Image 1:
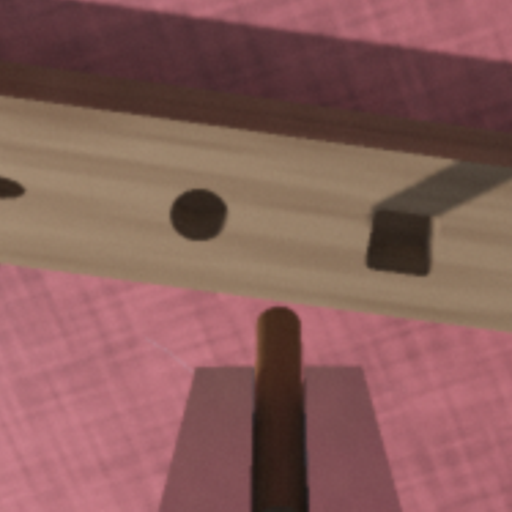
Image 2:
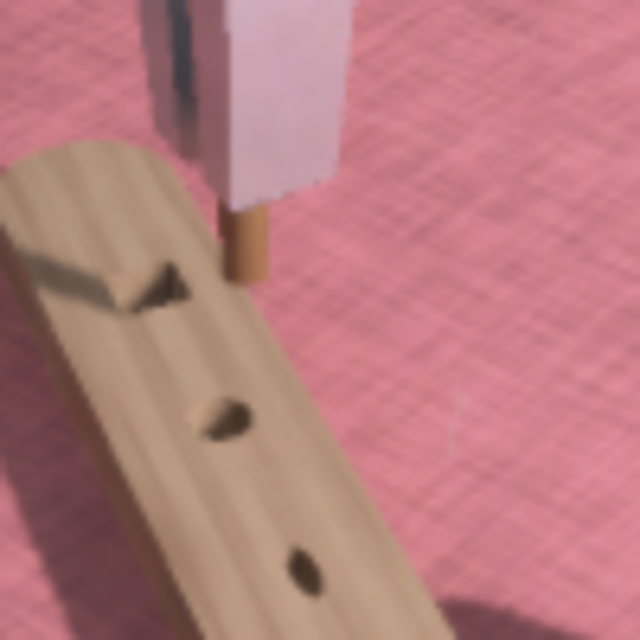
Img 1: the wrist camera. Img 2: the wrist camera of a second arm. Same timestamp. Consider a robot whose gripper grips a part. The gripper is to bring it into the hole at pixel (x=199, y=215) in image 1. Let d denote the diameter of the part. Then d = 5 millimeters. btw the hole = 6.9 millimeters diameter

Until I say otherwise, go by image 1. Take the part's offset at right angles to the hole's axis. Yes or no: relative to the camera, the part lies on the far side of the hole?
Yes
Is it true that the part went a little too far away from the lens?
Yes
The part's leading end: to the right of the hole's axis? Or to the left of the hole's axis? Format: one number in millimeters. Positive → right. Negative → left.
+9.7
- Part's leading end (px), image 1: [278, 325]
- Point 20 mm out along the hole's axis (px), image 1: [188, 317]
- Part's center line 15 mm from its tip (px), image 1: [279, 416]
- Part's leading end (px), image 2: [244, 272]
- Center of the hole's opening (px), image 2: [220, 418]
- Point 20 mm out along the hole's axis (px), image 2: [215, 261]
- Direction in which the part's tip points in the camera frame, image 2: [-0.01, 0.81, 0.59]
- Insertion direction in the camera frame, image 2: [-0.01, 0.81, 0.59]
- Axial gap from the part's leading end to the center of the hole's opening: 9.8 mm
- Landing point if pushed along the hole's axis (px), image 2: [246, 346]
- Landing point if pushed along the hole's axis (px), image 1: [278, 275]
